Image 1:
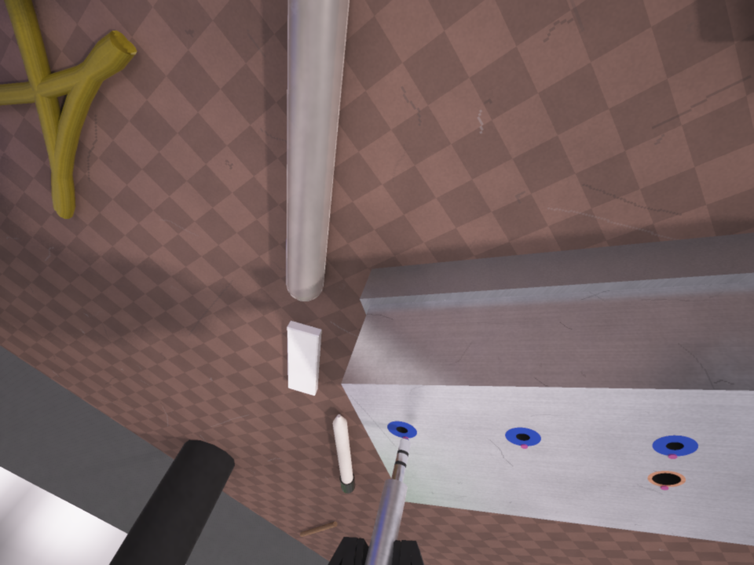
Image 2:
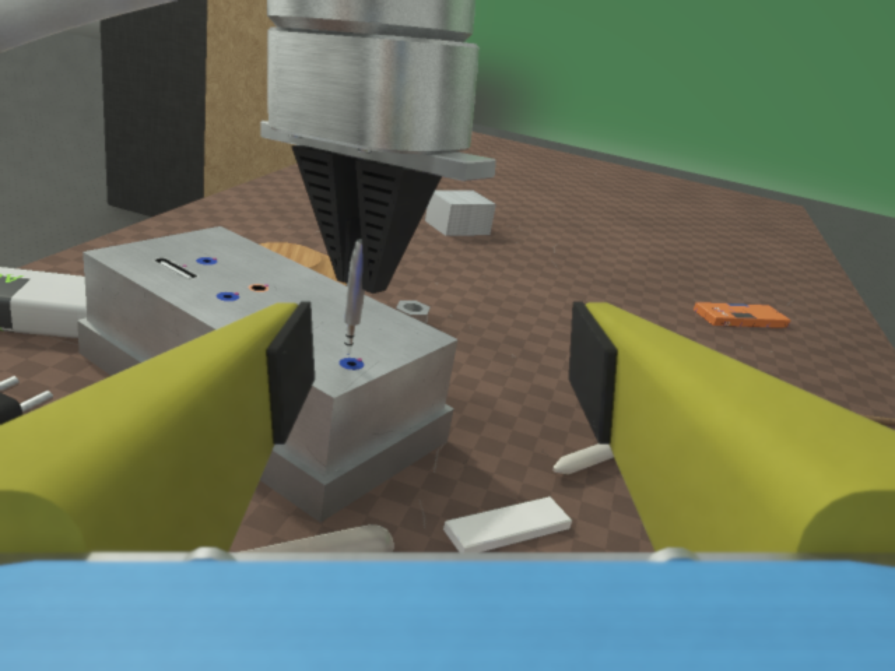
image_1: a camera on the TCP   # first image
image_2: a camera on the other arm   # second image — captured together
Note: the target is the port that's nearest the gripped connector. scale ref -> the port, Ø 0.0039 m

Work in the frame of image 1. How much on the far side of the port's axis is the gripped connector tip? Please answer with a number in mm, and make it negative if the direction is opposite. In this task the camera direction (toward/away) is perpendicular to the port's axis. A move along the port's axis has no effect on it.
-1

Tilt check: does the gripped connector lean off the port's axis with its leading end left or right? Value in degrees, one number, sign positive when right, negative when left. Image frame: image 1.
1.1

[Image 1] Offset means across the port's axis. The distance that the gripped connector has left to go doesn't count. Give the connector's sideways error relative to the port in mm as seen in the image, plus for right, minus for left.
+2 mm

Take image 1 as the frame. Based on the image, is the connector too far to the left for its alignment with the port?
No

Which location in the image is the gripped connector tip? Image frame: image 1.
(405, 440)

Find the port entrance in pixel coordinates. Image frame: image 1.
(402, 429)

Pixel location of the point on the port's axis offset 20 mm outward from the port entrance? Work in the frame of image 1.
(388, 492)

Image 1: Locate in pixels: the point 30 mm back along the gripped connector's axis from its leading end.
(382, 546)

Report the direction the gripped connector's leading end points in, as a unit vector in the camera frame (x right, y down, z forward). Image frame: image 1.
[0.25, -0.63, 0.73]

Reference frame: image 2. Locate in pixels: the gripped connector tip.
(347, 353)

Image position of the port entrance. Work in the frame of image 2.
(351, 363)

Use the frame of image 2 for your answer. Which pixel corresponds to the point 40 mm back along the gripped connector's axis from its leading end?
(360, 257)

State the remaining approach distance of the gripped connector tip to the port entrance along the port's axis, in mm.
4 mm

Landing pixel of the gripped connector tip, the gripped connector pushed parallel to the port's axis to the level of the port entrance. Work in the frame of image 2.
(346, 362)

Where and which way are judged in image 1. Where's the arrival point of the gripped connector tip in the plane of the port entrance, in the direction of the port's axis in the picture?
(408, 429)
